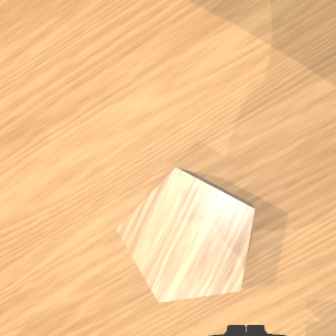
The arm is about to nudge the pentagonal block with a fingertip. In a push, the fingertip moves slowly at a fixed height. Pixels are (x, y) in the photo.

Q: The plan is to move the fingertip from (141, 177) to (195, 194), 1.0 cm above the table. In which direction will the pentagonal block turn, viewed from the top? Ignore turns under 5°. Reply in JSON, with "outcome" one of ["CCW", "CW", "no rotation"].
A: {"outcome": "CW"}
